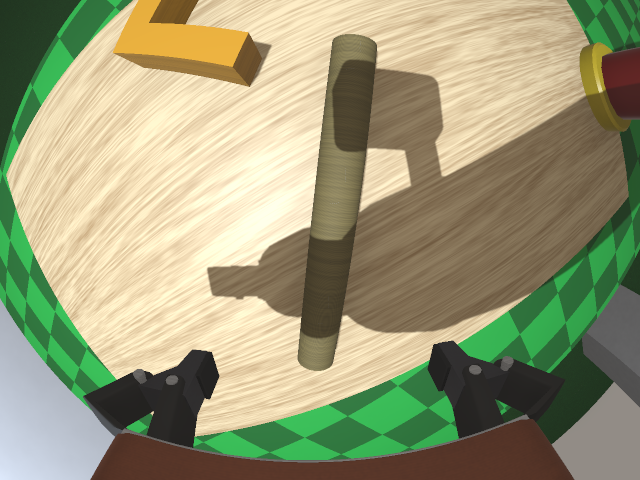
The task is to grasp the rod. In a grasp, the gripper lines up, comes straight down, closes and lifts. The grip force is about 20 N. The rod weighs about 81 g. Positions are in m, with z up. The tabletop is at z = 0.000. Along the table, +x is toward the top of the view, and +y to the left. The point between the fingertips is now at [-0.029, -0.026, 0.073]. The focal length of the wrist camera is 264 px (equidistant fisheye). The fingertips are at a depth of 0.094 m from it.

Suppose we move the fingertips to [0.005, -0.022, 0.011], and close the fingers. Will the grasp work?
Yes.

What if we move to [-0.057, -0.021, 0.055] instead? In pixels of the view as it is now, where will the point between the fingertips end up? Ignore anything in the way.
[313, 382]

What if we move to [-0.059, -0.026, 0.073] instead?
[322, 412]

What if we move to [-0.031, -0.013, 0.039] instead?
[296, 324]

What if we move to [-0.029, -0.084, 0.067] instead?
[453, 345]
